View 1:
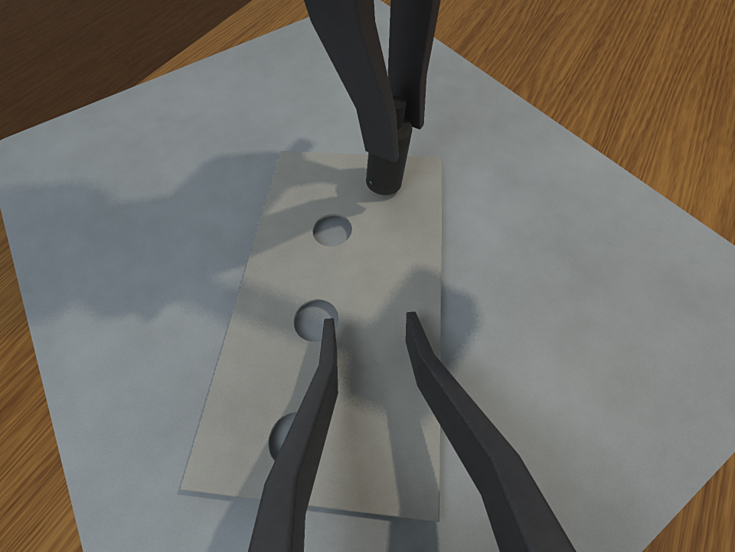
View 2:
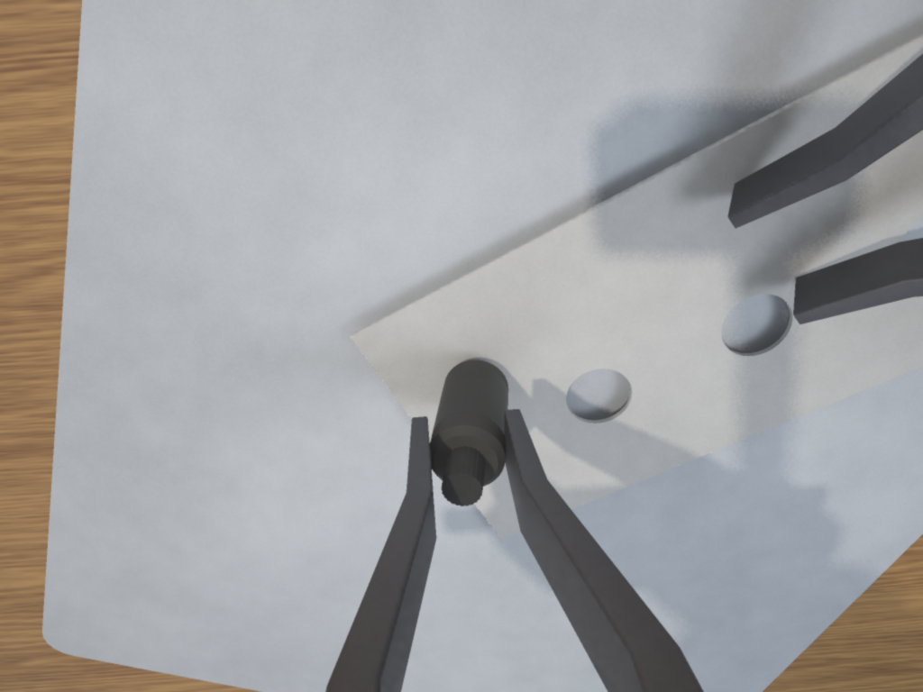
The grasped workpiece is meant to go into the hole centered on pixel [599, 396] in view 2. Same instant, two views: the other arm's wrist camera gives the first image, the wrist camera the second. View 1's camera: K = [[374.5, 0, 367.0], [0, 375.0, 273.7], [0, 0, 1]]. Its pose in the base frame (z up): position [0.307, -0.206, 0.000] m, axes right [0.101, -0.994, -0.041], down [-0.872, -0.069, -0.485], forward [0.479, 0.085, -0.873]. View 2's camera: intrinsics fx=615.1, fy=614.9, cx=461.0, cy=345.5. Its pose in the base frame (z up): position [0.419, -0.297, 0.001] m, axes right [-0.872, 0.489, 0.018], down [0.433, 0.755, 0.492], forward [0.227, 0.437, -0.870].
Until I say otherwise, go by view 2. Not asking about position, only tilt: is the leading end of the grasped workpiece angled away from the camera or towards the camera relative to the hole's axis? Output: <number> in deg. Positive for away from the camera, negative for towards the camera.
5
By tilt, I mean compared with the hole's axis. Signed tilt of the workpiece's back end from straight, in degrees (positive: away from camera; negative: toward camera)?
-5°
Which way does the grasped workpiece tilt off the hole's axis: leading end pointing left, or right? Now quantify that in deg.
right, 5 degrees
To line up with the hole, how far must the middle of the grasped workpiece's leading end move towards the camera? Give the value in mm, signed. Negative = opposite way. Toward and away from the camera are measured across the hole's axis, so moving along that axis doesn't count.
-17.5
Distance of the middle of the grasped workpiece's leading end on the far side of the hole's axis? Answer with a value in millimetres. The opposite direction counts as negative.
-17.5
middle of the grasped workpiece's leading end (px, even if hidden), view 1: x=383, y=184
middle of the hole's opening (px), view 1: x=332, y=229
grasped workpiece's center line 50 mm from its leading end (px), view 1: x=393, y=111
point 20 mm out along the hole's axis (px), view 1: x=327, y=208
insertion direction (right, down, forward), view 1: [0.04, 0.49, 0.87]
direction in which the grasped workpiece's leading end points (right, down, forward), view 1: [-0.07, 0.53, 0.84]
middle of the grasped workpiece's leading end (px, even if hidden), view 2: x=476, y=385
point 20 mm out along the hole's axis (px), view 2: x=612, y=431
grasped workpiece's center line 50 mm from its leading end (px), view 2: x=463, y=477
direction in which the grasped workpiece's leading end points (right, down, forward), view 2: [0.09, -0.44, 0.89]
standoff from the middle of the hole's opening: 2.7 mm
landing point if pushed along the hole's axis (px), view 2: x=476, y=381
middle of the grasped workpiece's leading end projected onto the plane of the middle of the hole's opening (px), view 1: x=383, y=187
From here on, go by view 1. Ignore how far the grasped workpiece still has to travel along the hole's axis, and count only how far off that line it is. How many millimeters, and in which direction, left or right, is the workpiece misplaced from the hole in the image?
33.4 mm, right
